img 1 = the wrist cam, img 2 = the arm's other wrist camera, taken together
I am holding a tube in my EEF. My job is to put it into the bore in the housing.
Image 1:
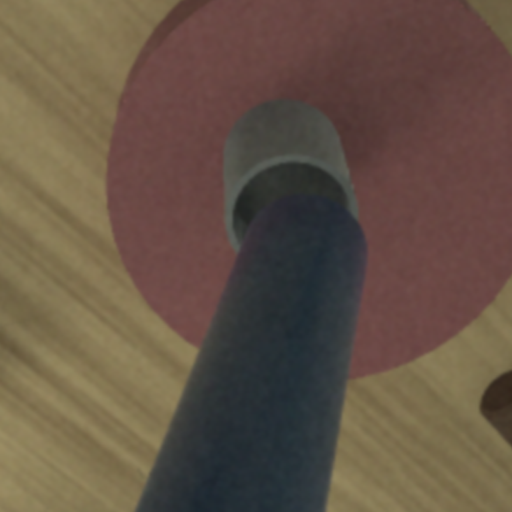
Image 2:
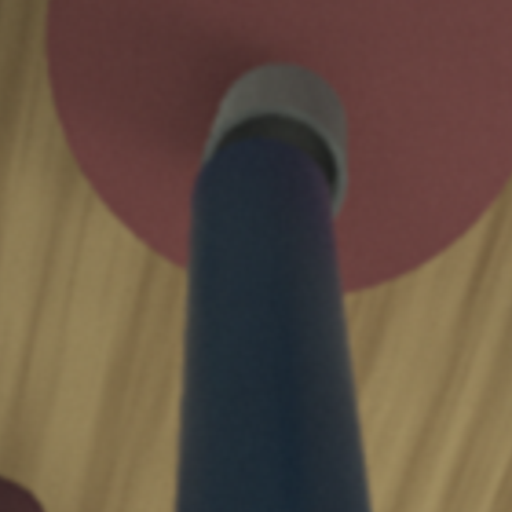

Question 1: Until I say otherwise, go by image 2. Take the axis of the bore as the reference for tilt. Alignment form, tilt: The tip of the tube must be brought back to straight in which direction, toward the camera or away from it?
The tip must be brought back 8.3° away from the camera.

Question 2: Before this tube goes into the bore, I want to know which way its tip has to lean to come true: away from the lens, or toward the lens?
Away from the lens

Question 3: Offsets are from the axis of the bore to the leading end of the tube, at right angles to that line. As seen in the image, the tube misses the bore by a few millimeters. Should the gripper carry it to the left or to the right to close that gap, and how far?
To the right, 1.3 mm

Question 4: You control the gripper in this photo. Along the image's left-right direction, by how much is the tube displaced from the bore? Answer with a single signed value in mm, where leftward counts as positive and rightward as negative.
+1.3 mm
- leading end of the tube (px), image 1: (305,253)
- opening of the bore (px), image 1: (291,218)
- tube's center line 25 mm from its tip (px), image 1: (288,314)
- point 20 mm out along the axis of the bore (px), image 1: (298,262)
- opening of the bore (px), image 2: (273,179)
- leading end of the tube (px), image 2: (260,203)
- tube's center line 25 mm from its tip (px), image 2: (264,280)
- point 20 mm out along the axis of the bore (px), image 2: (266,215)
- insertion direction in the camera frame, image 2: [0.01, -0.47, 0.88]
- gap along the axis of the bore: 1.71 cm
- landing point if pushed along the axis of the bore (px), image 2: (266,173)
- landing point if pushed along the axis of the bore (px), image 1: (299,216)

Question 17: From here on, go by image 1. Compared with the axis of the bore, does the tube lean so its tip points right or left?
right

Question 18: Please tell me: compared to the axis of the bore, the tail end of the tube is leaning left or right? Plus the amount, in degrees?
10.0° left
